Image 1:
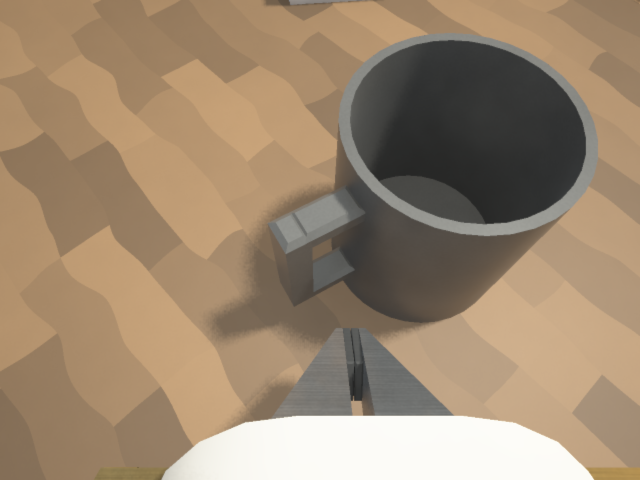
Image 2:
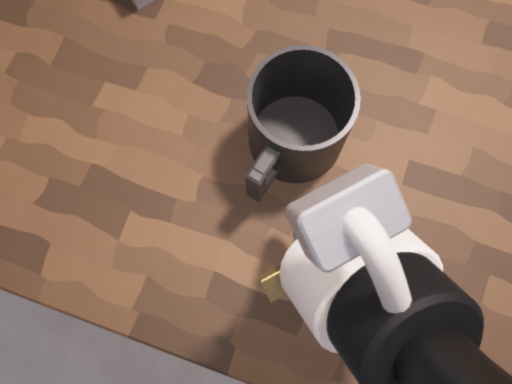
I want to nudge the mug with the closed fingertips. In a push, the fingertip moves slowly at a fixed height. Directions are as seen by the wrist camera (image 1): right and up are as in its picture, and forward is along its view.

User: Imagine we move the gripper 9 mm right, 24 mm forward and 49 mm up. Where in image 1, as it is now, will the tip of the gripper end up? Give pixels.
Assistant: [369, 199]

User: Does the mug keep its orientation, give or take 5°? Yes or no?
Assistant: No

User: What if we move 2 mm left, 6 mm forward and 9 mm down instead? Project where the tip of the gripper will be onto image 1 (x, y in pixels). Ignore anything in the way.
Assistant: [341, 367]

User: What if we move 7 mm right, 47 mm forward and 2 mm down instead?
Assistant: [359, 324]
